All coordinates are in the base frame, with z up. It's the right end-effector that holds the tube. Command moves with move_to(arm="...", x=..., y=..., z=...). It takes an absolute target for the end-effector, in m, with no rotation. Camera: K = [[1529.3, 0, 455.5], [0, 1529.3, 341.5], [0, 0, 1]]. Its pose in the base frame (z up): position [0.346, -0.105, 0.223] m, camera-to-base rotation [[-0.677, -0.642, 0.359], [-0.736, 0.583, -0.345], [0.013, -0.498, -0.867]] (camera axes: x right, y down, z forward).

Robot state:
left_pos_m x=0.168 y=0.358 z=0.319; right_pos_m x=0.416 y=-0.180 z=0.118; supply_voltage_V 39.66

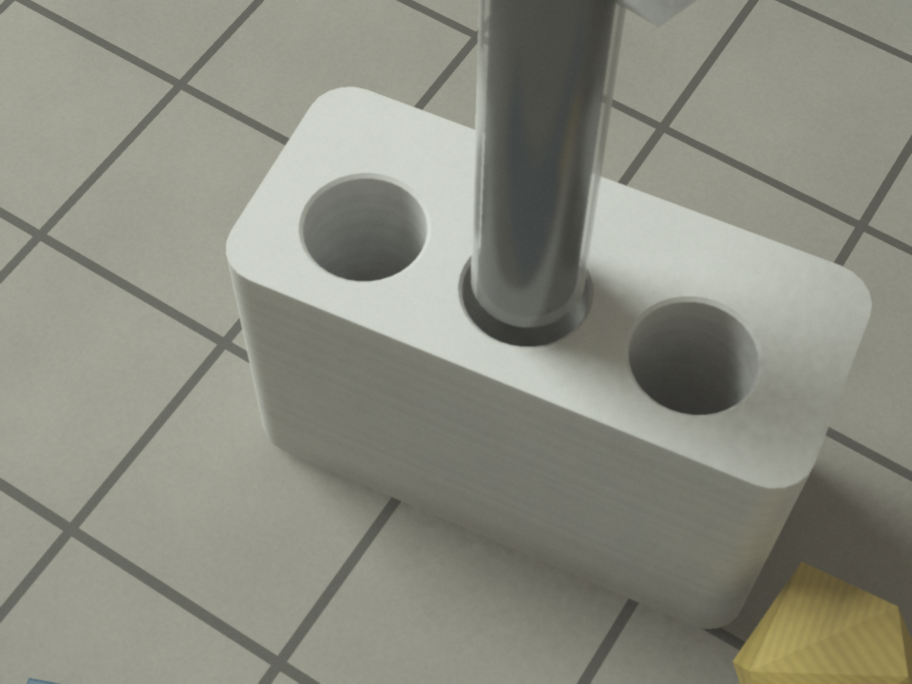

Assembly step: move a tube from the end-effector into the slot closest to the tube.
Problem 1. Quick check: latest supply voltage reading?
39.66 V
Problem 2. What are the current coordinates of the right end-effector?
x=0.416 y=-0.180 z=0.118
